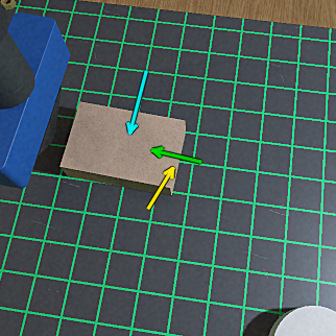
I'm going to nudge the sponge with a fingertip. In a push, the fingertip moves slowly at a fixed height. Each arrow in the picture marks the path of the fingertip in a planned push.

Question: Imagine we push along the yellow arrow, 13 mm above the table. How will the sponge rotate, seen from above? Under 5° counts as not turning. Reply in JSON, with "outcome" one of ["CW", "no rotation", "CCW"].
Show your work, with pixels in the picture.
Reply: The push goes from (148, 207) to (172, 168).
In the picture, it goes mostly up.
The center of mass is at (125, 148).
The push's line passes right of the center of mass.
Pushing up, right of the center of mass, turns it counterclockwise.
Answer: {"outcome": "CCW"}
